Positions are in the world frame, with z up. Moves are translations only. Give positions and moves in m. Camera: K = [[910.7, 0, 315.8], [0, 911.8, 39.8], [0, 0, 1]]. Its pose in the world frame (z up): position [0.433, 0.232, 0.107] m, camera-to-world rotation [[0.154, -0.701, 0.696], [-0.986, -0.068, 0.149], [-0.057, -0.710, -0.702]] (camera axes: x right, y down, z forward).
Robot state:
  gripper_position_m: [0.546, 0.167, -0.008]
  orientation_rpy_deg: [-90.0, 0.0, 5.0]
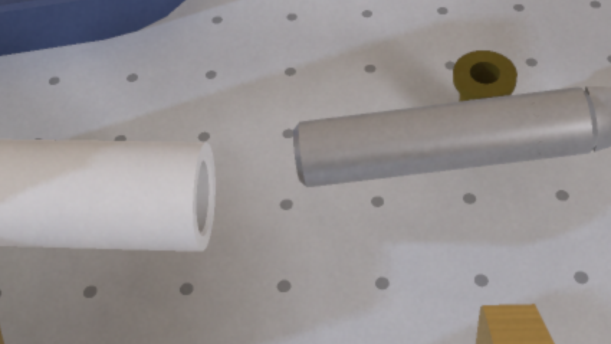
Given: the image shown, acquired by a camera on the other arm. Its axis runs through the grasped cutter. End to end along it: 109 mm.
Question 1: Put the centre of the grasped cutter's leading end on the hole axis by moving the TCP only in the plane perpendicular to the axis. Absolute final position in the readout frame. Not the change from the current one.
[0.536, 0.166, -0.007]

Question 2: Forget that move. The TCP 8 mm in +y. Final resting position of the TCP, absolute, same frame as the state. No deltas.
[0.546, 0.175, -0.008]
